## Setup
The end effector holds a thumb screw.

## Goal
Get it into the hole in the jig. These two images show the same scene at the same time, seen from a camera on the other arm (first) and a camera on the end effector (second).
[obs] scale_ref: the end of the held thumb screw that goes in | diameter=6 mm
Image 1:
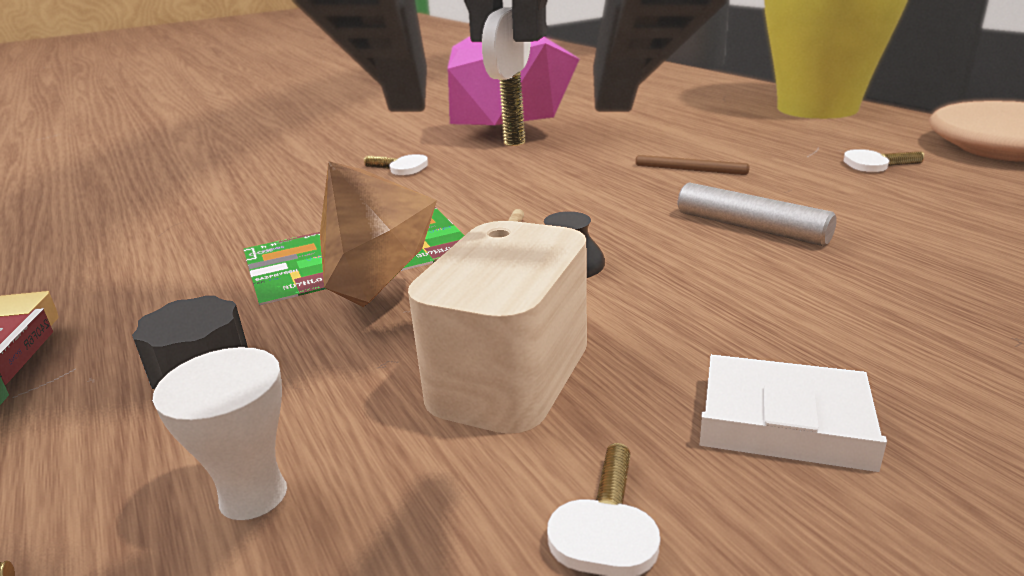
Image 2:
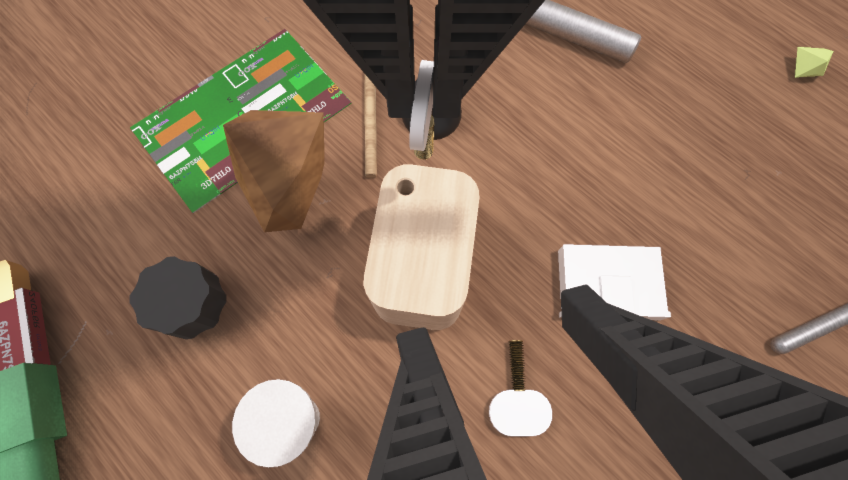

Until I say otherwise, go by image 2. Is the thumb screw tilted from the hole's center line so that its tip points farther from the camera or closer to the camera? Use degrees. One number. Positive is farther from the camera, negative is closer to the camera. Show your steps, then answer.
If it were straight, the thumb screw would be seen about 28° from end-on
It's seen about 25° from end-on
Its top leans 28 - 25 = 3° closer to the camera, so its tip points farther from the camera
Final answer: 3

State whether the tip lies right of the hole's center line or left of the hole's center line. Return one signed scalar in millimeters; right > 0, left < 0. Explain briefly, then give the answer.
Tip at (423, 151), hole at (405, 186)
Gap along the axis ≈ 27.7 mm
Pushed straight in, it lands at (423, 187)
Its miss has a component of 18.1 px right
Scale that way ≈ 2.77 px/mm
Offset = 18.1 / 2.77 = 6.5 mm
Final answer: 6.5

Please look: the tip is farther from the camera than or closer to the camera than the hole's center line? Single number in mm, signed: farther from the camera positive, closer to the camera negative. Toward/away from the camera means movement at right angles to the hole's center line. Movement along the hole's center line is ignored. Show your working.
Image 2: tip at (423, 151), hole at (405, 186)
Image 1: tip at (514, 142), hole at (498, 232)
Let g be the gap along the axis, d the offset away from image 2's camera, and s the offset to the right in image 2
s ≈ 6.5 mm
In image 2 it looks 10.3 mm out along the axis: 0.41 g + 0.91 d - 0.04 s = 10.3
In image 1 it looks 24.4 mm out along the axis: 0.92 g + 0.39 d - 0.1 s = 24.4
Solving: g = 27.6 mm, d = -0.8 mm
Final answer: -0.8

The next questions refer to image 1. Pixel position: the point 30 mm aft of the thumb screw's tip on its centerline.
(506, 29)

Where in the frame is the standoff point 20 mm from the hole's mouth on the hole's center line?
(494, 168)

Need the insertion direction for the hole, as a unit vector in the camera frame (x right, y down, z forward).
[0.06, 0.88, 0.47]

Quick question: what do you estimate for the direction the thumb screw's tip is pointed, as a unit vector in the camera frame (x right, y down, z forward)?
[0.07, 0.86, 0.51]

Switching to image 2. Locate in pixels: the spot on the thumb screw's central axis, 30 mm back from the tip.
(423, 99)

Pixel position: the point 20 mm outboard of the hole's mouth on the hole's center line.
(403, 161)

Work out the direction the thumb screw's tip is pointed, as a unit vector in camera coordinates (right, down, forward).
[0.00, 0.26, 0.96]

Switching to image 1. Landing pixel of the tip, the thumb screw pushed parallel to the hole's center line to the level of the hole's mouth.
(519, 234)
